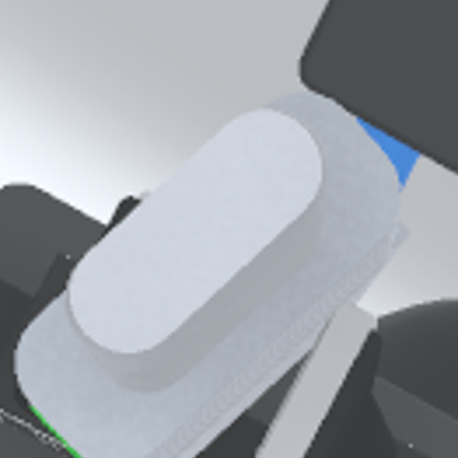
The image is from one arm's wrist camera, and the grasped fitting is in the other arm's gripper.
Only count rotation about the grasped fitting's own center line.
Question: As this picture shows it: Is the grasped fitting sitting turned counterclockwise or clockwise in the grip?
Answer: clockwise
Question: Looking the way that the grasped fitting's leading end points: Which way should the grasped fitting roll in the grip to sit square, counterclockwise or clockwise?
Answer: clockwise
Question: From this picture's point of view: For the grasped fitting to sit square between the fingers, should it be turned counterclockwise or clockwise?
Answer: counterclockwise
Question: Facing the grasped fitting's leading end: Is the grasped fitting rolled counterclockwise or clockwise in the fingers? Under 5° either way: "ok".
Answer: clockwise
